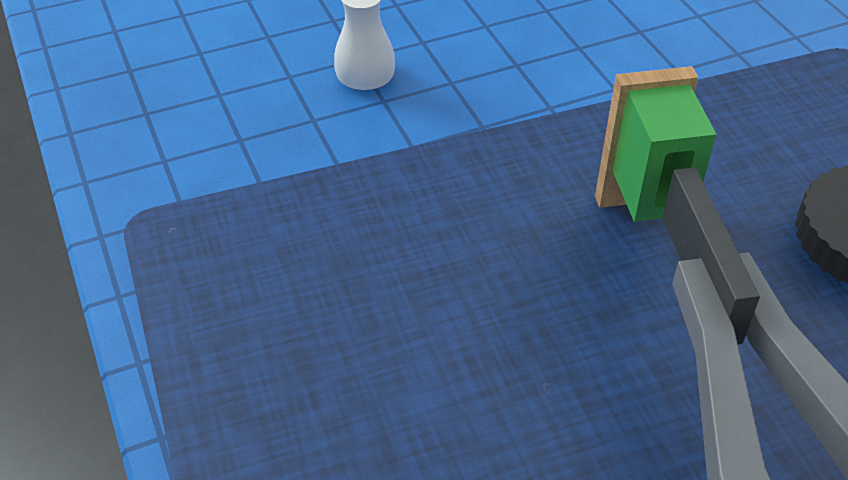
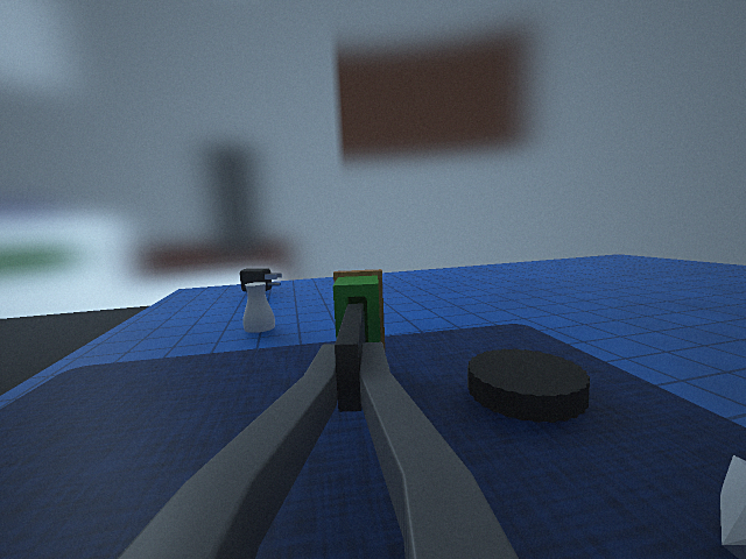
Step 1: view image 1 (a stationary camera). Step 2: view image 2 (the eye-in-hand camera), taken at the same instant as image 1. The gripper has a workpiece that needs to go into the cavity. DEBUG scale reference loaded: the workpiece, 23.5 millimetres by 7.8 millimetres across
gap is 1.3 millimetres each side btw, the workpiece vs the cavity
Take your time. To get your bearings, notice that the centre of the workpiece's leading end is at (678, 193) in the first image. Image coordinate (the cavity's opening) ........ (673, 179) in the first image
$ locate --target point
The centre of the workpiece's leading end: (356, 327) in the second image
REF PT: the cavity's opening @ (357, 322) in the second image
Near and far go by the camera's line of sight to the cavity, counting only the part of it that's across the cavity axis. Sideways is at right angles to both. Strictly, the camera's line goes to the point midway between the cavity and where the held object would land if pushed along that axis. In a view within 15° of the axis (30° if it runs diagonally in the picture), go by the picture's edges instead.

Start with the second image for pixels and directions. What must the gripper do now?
It's lined up and straight, so slide it straight in.
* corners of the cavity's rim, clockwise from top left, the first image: (665, 153), (695, 149), (681, 204), (653, 208)
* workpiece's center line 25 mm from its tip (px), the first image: (703, 247)
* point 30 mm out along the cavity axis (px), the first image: (704, 243)
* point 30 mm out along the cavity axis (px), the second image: (354, 342)
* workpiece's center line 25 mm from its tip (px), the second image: (353, 345)
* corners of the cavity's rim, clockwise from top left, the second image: (345, 297), (366, 296), (369, 346), (348, 347)
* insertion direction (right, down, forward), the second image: [0.00, -0.16, 0.99]
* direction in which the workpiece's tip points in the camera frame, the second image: [0.00, -0.16, 0.99]
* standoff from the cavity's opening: 5.9 mm
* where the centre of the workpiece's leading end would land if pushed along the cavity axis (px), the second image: (357, 323)
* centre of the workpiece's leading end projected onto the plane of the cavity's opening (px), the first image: (673, 181)
